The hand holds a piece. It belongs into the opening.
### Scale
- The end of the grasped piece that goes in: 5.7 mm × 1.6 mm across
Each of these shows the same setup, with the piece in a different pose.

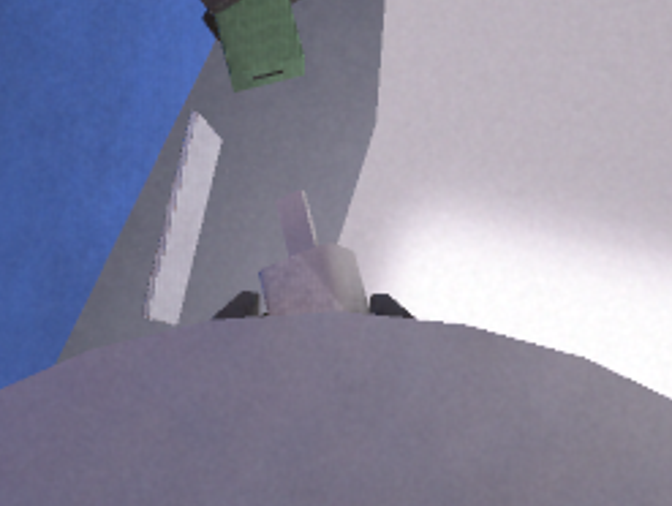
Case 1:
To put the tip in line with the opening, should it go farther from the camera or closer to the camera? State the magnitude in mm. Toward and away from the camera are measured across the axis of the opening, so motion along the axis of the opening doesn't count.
farther, 2.4 mm
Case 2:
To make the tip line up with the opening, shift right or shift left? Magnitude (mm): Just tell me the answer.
right, 1.8 mm
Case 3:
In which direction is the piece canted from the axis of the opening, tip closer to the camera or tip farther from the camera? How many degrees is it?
farther, 10°
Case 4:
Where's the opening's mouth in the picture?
[268, 74]

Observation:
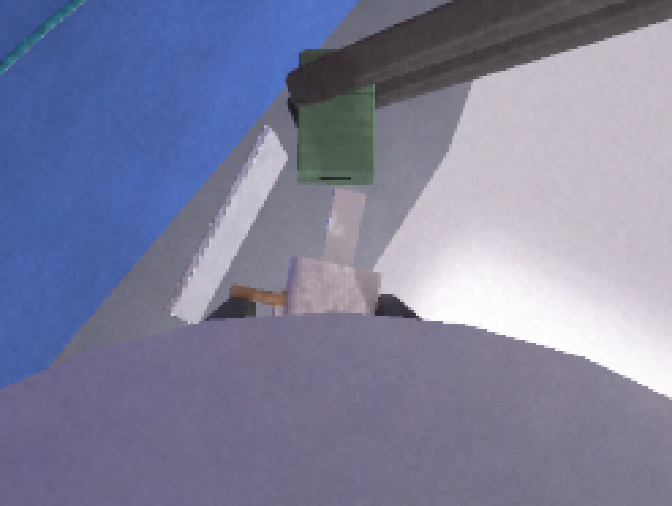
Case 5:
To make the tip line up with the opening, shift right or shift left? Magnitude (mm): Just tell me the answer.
left, 2.8 mm
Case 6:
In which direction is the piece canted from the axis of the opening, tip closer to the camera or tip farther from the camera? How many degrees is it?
closer, 5°
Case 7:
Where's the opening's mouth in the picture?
[335, 178]

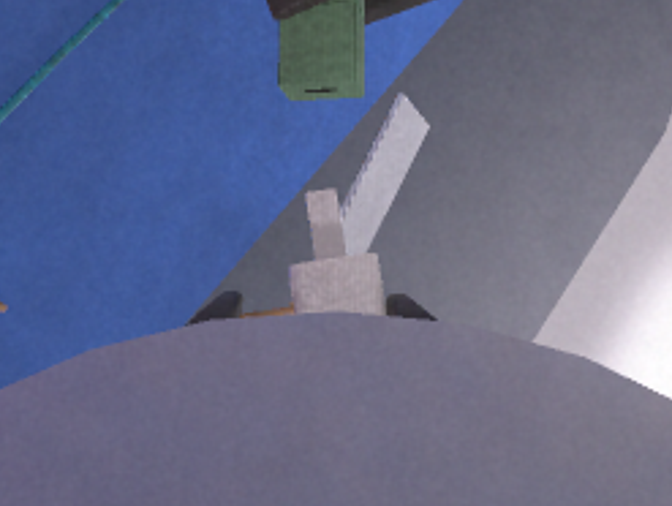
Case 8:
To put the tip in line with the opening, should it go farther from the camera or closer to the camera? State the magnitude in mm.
farther, 1.1 mm
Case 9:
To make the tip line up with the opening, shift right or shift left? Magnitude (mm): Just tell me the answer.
0.0 mm
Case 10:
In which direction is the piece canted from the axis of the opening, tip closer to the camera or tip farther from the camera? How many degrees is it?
farther, 2°
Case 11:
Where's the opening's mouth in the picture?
[321, 90]

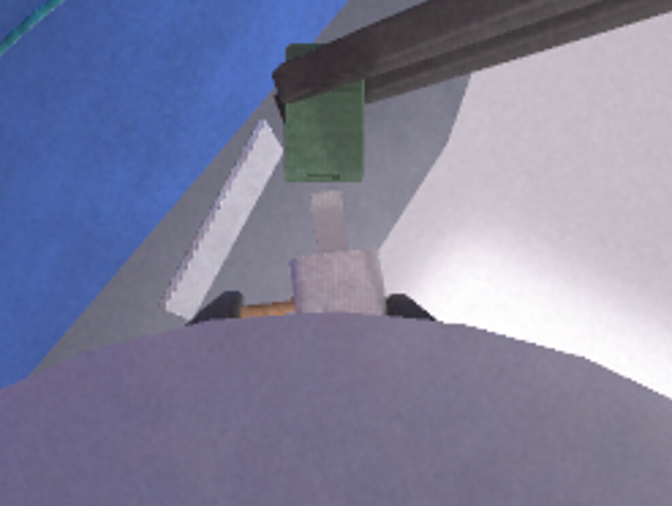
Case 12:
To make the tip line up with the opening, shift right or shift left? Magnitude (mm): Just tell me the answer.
left, 0.4 mm
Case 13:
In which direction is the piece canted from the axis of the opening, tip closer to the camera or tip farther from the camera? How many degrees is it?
farther, 9°
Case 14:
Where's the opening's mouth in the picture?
[323, 176]

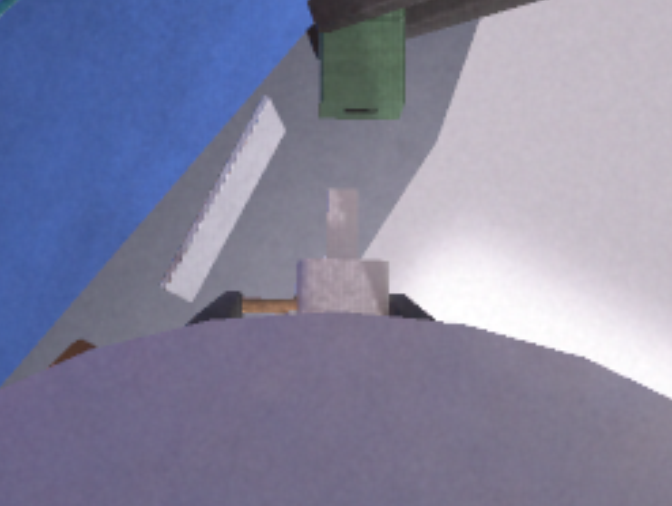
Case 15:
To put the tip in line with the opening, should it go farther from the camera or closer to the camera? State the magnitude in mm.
closer, 7.2 mm
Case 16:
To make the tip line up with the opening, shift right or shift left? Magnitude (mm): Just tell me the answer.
right, 3.1 mm
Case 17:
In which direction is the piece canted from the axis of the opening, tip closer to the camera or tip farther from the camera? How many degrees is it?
0°
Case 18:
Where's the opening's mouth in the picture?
[360, 110]

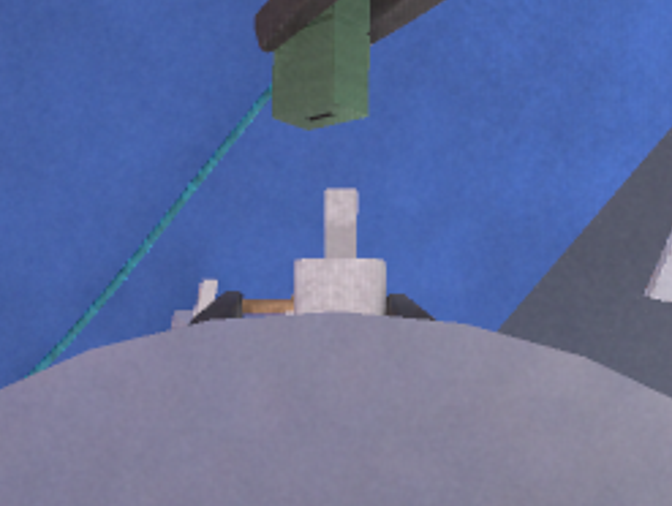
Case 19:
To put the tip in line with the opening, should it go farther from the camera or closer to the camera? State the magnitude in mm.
closer, 6.6 mm
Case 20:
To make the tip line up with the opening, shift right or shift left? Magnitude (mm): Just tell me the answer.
left, 4.0 mm
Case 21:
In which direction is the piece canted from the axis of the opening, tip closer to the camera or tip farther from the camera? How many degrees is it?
0°
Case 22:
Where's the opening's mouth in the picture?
[320, 116]

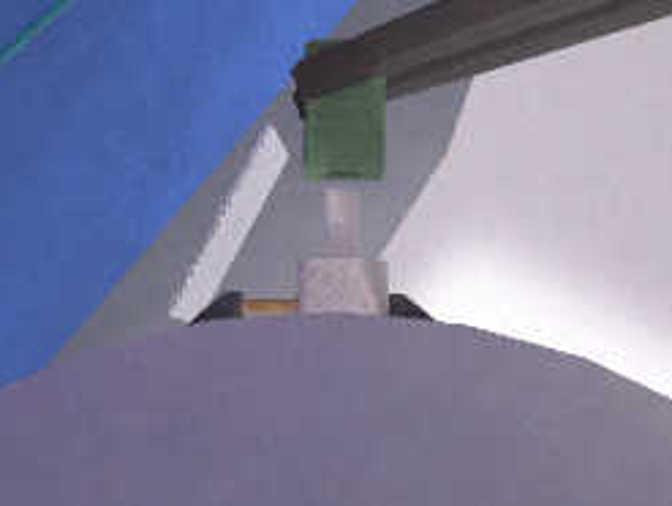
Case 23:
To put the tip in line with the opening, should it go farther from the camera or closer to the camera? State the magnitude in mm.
0.0 mm
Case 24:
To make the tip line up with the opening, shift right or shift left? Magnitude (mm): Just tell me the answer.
0.0 mm
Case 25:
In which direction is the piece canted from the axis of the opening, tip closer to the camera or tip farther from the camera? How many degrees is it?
0°
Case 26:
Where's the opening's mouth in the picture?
[343, 174]

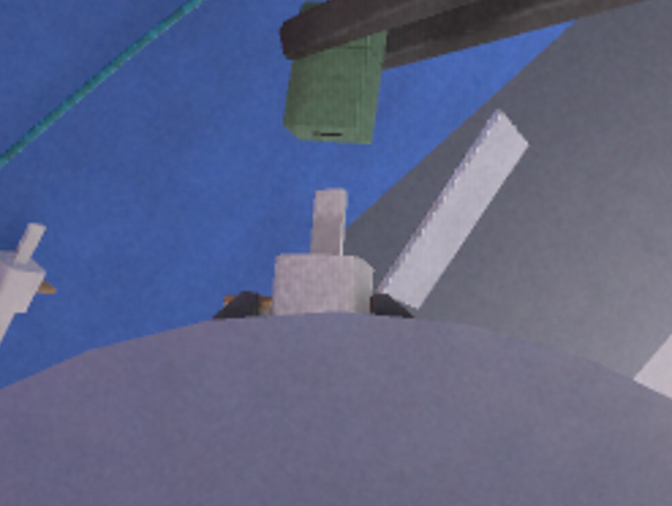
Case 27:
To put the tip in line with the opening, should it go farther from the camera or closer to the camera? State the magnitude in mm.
closer, 0.5 mm
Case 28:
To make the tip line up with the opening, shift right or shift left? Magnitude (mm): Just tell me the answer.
left, 2.3 mm
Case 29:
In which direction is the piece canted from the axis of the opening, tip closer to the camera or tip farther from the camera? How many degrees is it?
farther, 6°
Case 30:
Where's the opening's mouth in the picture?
[327, 134]
